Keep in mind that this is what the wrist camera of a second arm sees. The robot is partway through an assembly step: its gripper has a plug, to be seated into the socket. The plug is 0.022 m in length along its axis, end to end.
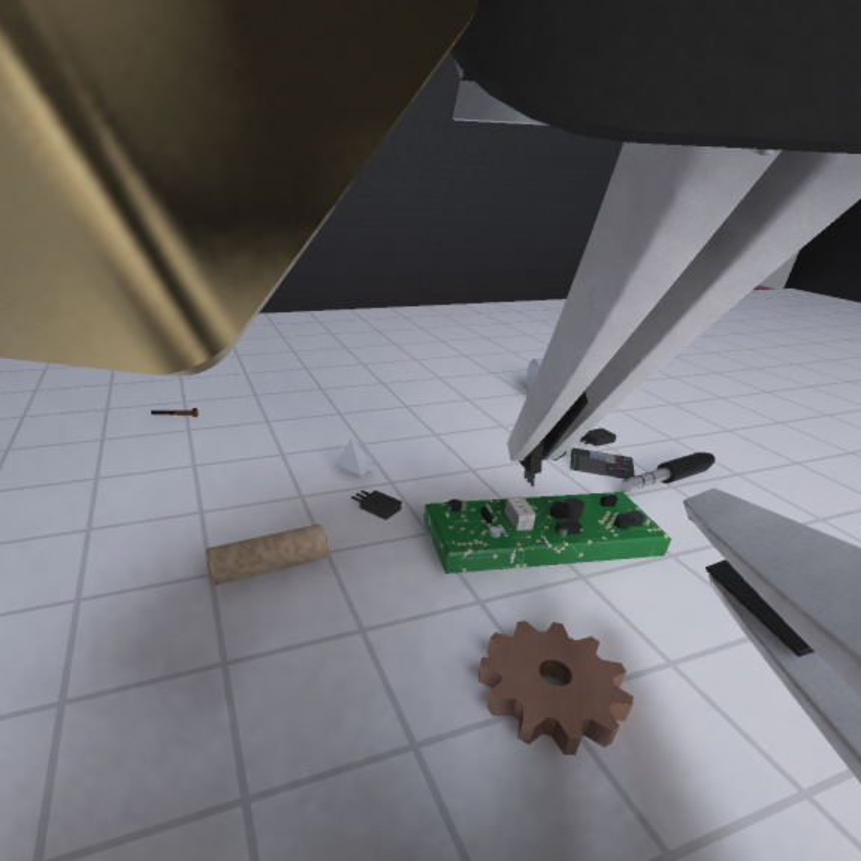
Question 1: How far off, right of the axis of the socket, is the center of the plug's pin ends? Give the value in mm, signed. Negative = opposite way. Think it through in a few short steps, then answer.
Bottom at [528, 482], socket at [521, 505]
Gap along the axis ≈ 11.1 mm
Pushed straight in, it lands at [523, 505]
Its miss has a component of 2.6 px right
Scale that way ≈ 2.53 px/mm
Offset = 2.6 / 2.53 = 1.0 mm
Answer: 1.0

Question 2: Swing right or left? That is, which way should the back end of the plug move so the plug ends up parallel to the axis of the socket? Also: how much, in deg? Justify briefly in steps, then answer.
Bottom at [528, 482]
10 mm back along its center line: [530, 458]
If it were straight, that would be at [533, 459]
The difference has a component of 3.4 px left
At about 2.67 px/mm, that's 3.4 / 2.67 = 1.3 mm
Its back end leans asin(1.3 / 10) = 7° that way, so its bottom points right
Answer: Right, 7°

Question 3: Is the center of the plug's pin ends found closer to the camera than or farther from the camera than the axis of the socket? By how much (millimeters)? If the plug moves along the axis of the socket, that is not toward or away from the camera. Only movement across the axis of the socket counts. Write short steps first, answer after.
Bottom at [528, 482], socket at [521, 505]
Gap along the axis ≈ 11.1 mm
Pushed straight in, it lands at [523, 505]
Its miss has a component of 0.5 px farther from the camera
Scale that way ≈ 1.25 px/mm
Offset = 0.5 / 1.25 = 0.4 mm
Answer: Farther, 0.4 mm
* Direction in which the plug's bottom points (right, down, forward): [0.08, 0.86, 0.50]
